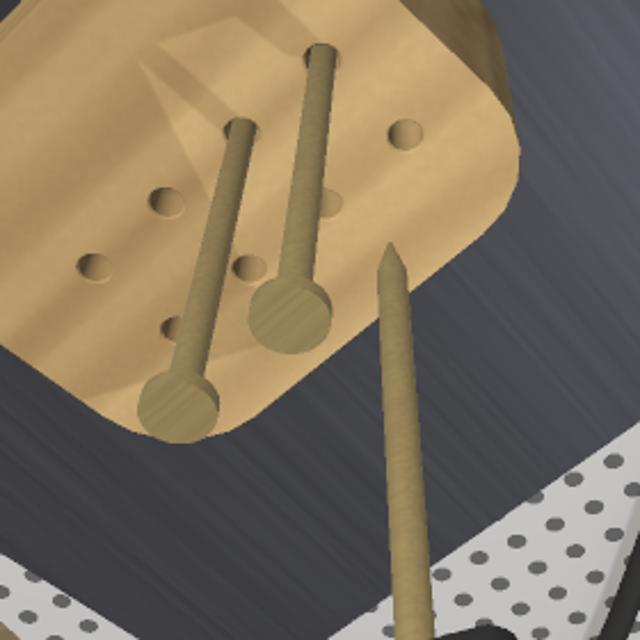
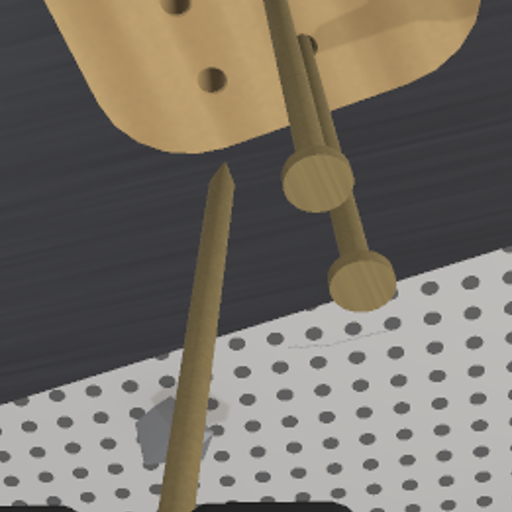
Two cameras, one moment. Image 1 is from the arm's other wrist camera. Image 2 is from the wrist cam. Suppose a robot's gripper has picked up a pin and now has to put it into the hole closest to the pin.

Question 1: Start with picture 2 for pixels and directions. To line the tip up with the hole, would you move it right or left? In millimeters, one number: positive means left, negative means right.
0

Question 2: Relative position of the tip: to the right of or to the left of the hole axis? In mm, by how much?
0 mm

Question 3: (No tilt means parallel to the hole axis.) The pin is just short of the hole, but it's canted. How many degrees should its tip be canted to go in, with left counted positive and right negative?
+8°

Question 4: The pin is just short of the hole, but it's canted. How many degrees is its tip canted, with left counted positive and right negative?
-8°

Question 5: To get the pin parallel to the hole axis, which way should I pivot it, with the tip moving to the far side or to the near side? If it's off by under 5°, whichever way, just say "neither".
neither

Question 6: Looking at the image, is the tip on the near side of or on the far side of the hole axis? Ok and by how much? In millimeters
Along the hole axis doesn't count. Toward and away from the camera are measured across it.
Near side, 1 mm
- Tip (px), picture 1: [390, 243]
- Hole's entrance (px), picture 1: [405, 136]
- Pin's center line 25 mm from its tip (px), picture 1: [411, 577]
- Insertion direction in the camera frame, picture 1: [-0.02, -0.49, 0.87]
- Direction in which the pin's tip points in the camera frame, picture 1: [-0.07, -0.60, 0.80]
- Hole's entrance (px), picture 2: [211, 81]
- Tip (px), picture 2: [224, 163]
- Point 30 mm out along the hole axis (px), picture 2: [234, 312]
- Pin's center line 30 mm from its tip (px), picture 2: [180, 480]
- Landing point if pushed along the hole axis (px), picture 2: [214, 71]
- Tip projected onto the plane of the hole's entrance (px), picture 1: [391, 137]
